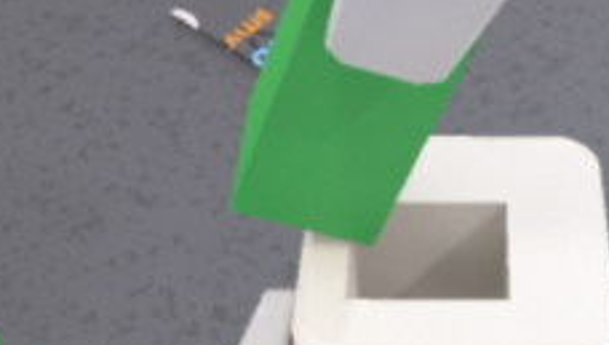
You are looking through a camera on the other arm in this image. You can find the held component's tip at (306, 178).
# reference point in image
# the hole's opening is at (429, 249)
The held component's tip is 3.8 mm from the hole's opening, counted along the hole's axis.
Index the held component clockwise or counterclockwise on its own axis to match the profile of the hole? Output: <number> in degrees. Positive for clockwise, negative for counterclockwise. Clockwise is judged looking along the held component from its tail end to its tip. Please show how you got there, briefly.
Across its tip, its midline runs from (246, 162) to (366, 193)
Matched to the hole, that would run from (246, 162) to (366, 193)
So it's rolled about 0°
=> 0
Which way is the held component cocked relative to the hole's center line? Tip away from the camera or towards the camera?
away
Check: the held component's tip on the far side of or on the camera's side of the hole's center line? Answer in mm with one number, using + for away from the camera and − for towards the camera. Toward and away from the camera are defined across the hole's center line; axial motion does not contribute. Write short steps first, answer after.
Tip at (306, 178), hole at (429, 249)
Gap along the axis ≈ 3.8 mm
Pushed straight in, it lands at (308, 208)
Its miss has a component of 44.9 px away from the camera
Scale that way ≈ 5.95 px/mm
Offset = 44.9 / 5.95 = 7.5 mm
=> 7.5
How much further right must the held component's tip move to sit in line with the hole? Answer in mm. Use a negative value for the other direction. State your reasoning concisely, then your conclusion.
Tip at (306, 178), hole at (429, 249)
Gap along the axis ≈ 3.8 mm
Pushed straight in, it lands at (308, 208)
Its miss has a component of 119.1 px left
Scale that way ≈ 9.79 px/mm
Offset = 119.1 / 9.79 = 12.2 mm
=> 12.2
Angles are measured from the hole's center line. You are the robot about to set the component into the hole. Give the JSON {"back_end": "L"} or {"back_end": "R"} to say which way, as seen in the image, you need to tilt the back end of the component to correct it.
{"back_end": "L"}
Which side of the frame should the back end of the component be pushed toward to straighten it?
Left
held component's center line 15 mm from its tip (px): (348, 84)
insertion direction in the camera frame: [0.01, 0.86, 0.51]
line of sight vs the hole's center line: 52°
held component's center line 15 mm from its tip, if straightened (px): (300, 53)
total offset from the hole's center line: 14.3 mm
